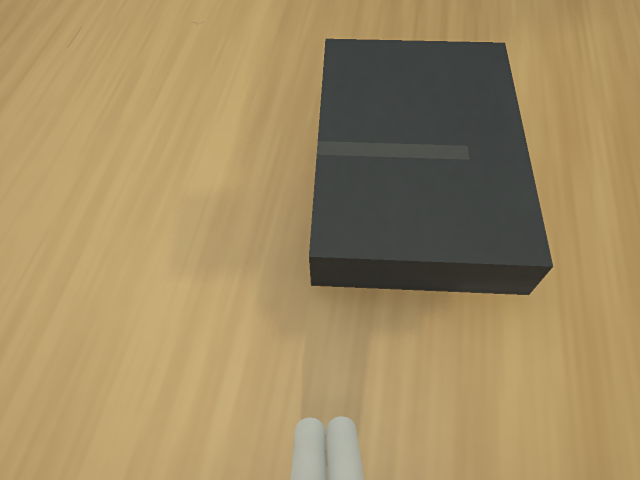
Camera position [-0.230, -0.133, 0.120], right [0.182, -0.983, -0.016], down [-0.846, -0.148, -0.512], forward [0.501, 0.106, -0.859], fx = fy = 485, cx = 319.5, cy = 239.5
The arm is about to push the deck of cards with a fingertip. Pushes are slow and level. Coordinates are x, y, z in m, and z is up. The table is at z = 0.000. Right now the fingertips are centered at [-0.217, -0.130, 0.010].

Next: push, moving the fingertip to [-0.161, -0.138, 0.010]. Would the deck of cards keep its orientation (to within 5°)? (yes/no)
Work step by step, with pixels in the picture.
The push goes from [326, 460] to [391, 239].
In the picture, it goes mostly up.
The center of mass is at [416, 153].
The push's line passes through the center of mass.
Pushing up, through the center of mass, slides it with almost no turn.
Answer: yes

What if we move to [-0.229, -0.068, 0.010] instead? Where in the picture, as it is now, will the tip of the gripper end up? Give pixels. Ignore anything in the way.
[26, 458]
